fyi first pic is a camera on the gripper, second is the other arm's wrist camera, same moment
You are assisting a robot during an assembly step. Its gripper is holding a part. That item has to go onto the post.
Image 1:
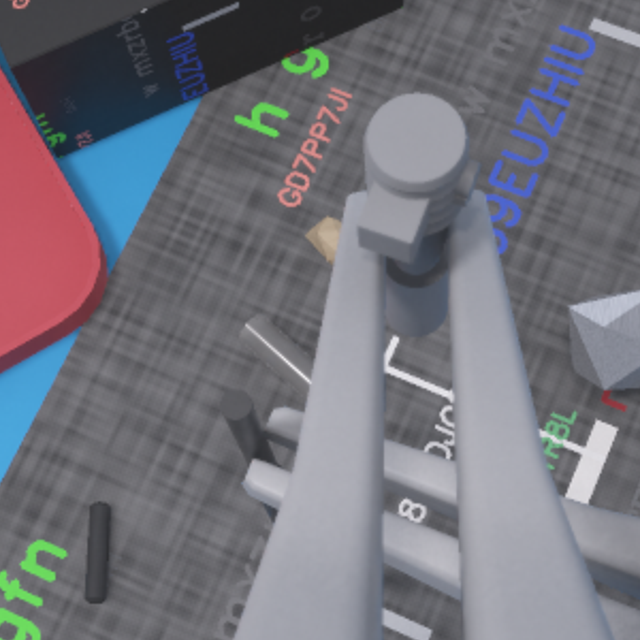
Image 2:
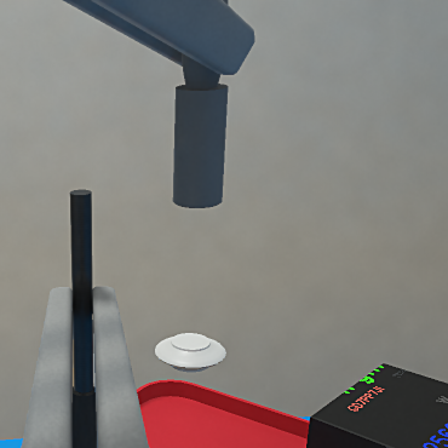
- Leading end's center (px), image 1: (415, 307)
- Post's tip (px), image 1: (235, 404)
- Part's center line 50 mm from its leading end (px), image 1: (416, 187)
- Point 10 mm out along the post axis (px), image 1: (228, 387)
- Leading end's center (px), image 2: (197, 201)
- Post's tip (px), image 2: (80, 192)
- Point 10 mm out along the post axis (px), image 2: (80, 152)
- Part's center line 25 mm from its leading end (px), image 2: (201, 84)
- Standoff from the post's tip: 3.0 mm
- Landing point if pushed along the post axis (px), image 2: (196, 215)
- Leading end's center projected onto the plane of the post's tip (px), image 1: (415, 313)

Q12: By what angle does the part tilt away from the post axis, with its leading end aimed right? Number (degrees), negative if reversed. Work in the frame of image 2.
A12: 1

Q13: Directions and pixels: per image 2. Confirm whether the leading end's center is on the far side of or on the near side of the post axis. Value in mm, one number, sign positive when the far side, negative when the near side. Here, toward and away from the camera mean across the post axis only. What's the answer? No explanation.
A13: -21.3

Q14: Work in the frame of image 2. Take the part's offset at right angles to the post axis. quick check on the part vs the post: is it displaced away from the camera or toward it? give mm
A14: toward the camera, 21.3 mm
